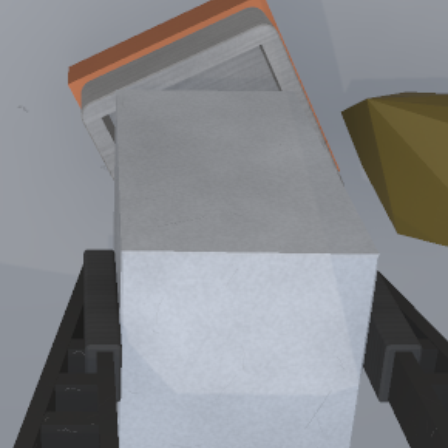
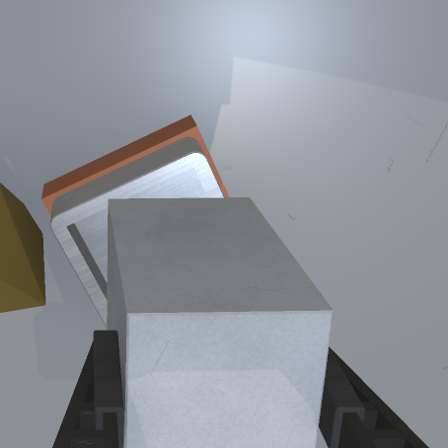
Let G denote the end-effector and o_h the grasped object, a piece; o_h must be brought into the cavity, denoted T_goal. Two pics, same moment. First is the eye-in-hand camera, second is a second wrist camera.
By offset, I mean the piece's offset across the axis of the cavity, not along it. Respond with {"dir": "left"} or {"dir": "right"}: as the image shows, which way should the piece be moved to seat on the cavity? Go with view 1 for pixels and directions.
{"dir": "right"}
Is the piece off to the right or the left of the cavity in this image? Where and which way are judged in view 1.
The left
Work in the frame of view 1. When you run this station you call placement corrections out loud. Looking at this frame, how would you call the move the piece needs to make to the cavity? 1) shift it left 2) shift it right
2
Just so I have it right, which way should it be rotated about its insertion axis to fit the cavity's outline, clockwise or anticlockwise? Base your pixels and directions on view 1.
Anticlockwise
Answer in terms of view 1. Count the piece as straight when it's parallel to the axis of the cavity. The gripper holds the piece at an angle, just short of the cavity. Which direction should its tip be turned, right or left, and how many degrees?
Left, 2 degrees
